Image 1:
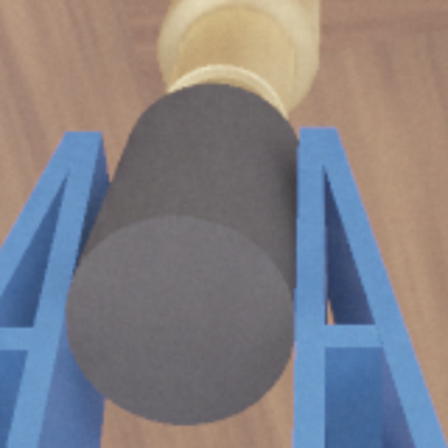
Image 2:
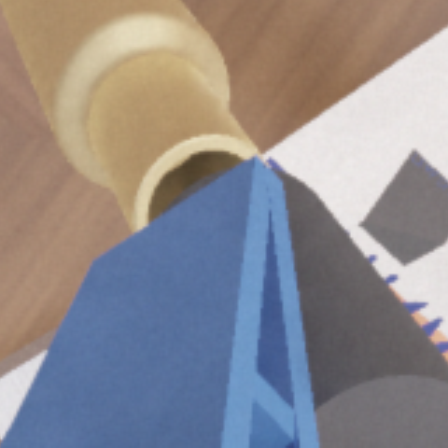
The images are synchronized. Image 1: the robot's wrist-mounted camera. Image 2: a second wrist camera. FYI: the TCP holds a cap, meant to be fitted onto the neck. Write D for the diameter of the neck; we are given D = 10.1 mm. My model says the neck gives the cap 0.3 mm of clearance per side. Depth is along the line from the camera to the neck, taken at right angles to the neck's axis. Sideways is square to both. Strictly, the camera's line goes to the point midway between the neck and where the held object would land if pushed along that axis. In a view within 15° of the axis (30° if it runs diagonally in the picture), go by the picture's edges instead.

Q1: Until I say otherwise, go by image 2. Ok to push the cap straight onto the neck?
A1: Yes. It's lined up and straight, so push it straight on.
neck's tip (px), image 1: [222, 128]
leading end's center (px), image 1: [213, 168]
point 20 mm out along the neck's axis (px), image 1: [200, 230]
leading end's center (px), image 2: [238, 269]
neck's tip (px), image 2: [207, 210]
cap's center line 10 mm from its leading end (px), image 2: [288, 352]
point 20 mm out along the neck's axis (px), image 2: [300, 367]
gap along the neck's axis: 8 mm
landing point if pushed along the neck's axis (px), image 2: [205, 212]
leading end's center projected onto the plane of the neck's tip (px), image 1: [222, 130]
